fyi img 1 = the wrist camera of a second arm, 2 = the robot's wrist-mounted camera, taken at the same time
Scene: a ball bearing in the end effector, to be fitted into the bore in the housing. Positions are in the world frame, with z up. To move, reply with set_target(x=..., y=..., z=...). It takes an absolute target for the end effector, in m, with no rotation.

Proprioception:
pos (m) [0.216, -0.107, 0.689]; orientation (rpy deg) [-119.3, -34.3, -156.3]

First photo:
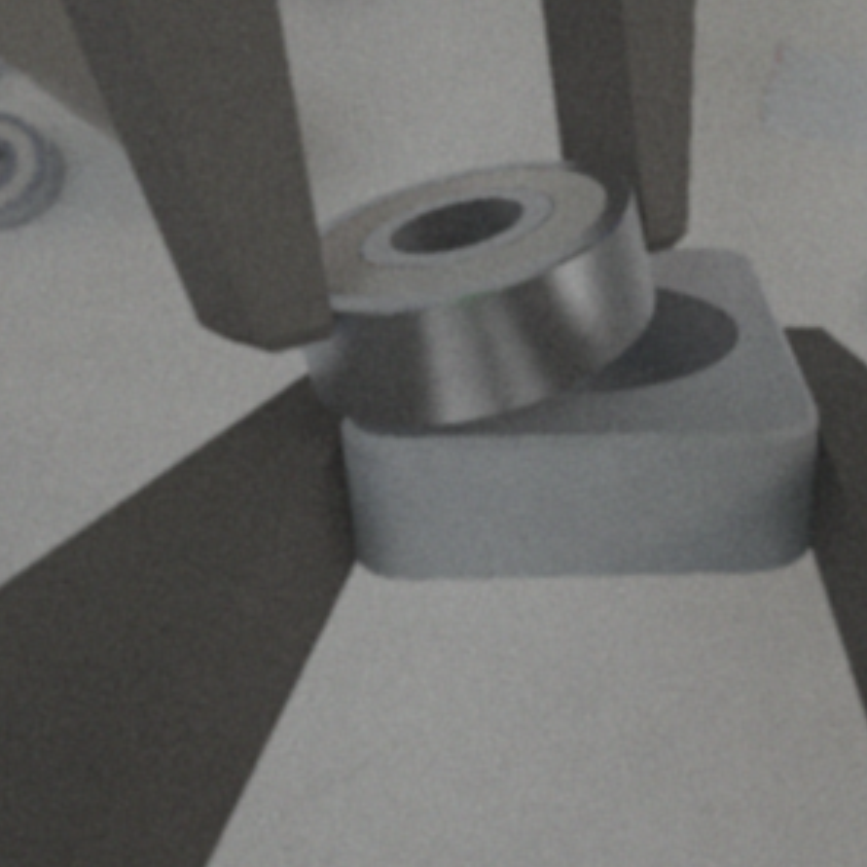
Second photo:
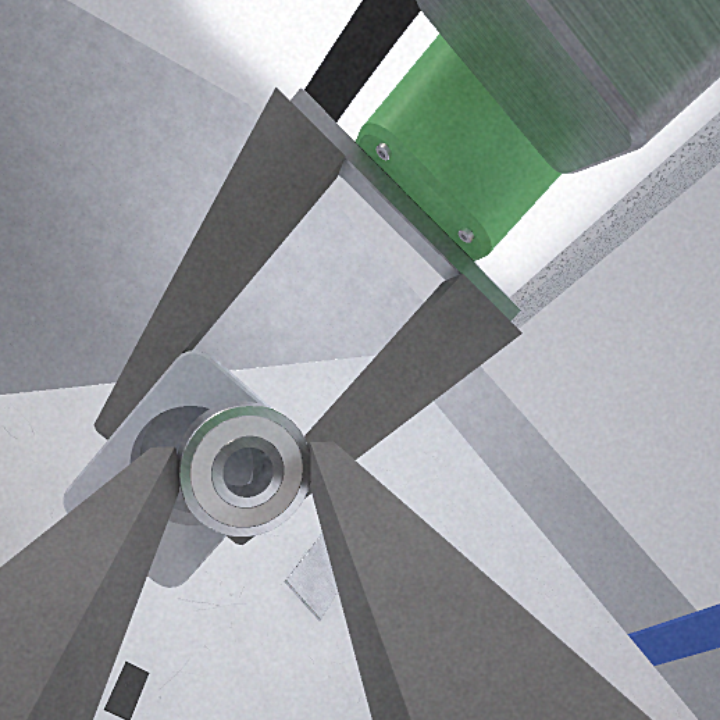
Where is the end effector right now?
[0.216, -0.107, 0.689]
